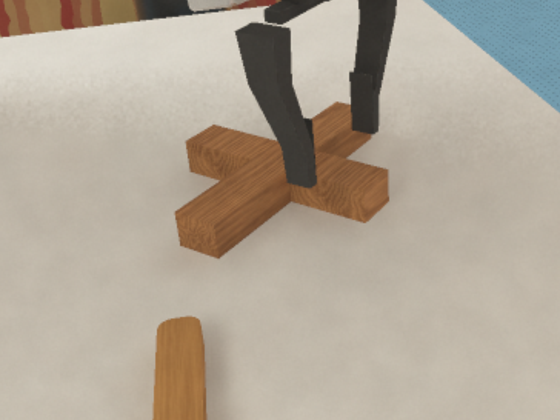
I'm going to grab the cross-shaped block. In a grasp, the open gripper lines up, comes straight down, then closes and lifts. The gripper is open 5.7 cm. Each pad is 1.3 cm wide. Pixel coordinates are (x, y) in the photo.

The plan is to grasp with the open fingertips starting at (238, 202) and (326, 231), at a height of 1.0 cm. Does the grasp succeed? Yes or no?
No
